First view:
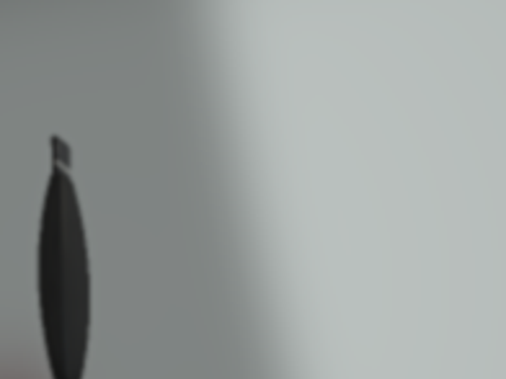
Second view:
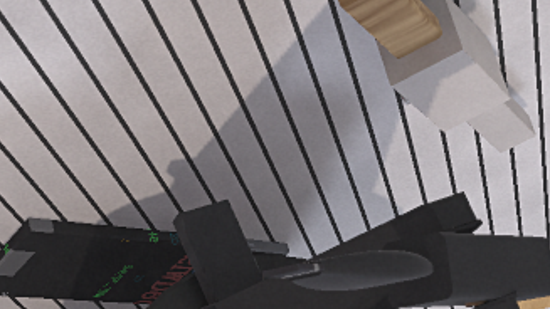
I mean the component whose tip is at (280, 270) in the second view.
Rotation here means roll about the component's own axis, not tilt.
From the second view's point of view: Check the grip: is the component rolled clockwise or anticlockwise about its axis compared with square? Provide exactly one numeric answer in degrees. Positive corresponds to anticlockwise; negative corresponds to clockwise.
-17.1

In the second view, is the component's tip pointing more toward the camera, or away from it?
toward
